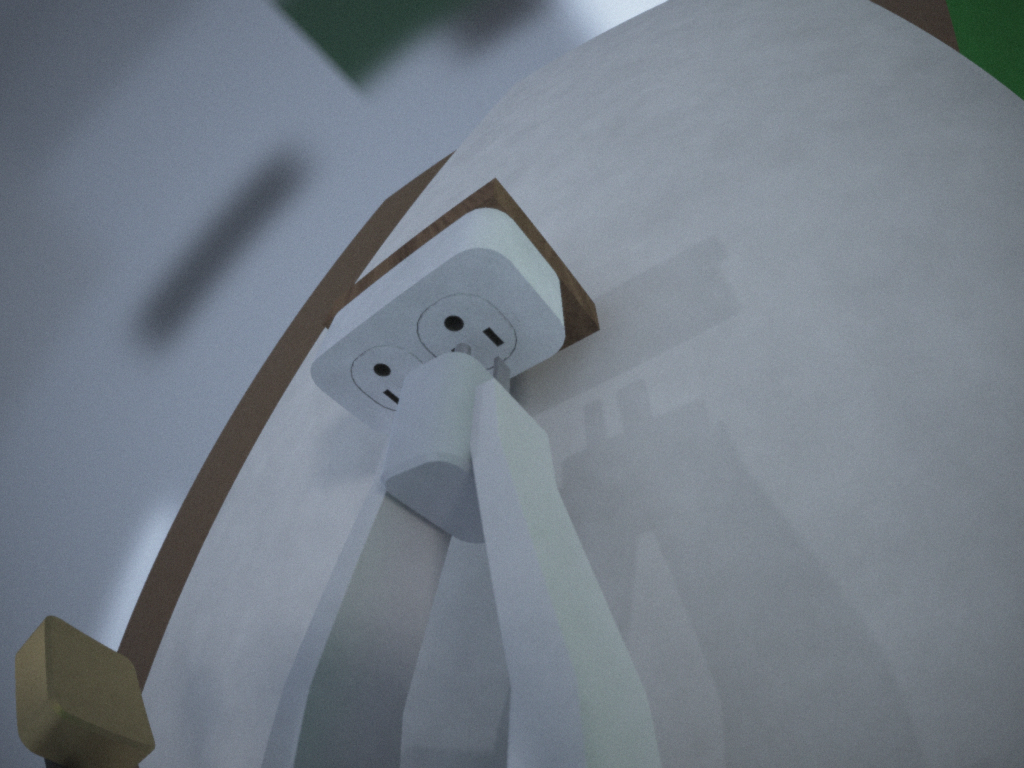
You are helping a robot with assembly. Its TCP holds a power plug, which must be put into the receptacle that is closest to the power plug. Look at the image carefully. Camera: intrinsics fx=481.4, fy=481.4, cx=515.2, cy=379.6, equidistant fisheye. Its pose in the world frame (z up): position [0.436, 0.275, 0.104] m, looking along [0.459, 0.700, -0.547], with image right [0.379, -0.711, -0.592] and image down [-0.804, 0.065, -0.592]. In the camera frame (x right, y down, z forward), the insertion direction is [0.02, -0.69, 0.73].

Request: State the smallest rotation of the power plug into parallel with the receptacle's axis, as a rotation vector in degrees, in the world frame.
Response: [0, 0, 0]

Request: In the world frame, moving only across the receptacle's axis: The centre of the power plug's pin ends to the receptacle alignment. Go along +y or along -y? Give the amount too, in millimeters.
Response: 0 mm

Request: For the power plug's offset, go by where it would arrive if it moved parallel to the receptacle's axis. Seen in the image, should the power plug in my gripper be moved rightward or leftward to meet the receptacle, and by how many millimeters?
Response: Leftward, 4 mm

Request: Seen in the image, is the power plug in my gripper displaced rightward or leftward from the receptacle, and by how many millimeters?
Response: Rightward, 4 mm

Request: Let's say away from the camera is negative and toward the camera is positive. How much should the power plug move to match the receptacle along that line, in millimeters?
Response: +4 mm

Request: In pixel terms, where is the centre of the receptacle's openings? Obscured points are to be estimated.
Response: x=466, y=336

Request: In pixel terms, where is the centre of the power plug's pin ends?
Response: x=475, y=360

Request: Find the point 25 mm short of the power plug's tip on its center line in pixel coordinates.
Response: x=468, y=423

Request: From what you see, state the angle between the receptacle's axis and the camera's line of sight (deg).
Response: 39

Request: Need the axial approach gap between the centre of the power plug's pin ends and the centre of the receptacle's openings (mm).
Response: 6

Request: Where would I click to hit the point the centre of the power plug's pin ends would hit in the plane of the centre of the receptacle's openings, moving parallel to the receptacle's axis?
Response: x=476, y=347

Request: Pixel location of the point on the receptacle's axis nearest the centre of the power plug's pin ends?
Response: x=464, y=349

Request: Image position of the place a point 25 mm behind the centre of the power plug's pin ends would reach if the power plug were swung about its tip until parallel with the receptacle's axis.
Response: x=468, y=423
